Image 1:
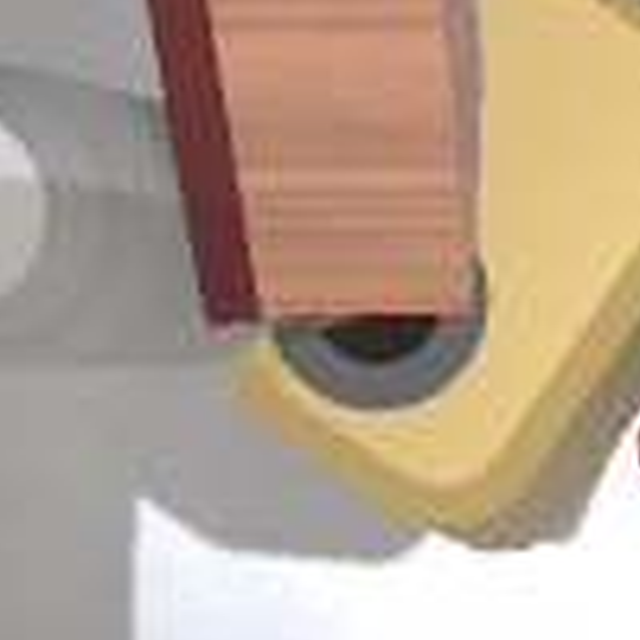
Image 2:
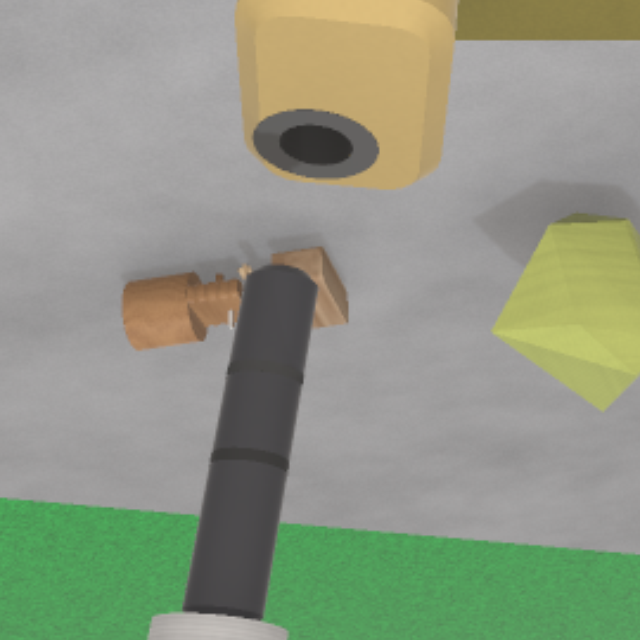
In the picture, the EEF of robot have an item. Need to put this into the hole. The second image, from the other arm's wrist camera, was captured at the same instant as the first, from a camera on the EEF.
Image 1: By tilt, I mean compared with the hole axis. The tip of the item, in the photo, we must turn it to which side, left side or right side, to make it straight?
left

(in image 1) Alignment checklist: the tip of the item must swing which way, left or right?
left

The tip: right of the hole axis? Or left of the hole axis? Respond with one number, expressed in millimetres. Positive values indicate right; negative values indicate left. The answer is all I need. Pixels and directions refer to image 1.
-1.0

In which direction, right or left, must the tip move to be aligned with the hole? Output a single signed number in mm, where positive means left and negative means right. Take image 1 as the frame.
-1.0

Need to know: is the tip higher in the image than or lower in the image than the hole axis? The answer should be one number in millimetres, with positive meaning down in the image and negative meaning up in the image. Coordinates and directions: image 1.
-0.6

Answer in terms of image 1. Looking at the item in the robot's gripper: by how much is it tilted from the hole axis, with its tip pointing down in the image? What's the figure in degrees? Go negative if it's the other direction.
-5

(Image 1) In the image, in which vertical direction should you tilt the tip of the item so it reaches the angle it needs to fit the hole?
Down
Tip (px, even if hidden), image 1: (327, 259)
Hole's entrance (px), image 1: (376, 299)
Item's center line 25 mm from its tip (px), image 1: (205, 243)
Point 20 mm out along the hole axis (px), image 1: (334, 257)
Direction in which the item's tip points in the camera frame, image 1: [0.07, -0.11, 0.99]
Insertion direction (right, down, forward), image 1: [-0.03, -0.03, 1.00]
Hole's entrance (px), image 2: (316, 145)
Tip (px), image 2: (283, 274)
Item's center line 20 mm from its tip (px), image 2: (243, 500)
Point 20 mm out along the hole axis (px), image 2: (288, 339)
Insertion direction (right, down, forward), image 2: [0.01, -0.84, 0.55]
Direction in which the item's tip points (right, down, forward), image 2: [0.06, -0.89, 0.45]
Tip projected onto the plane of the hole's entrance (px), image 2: (303, 144)
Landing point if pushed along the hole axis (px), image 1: (356, 287)

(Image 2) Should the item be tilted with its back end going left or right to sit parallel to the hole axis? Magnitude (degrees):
1° right
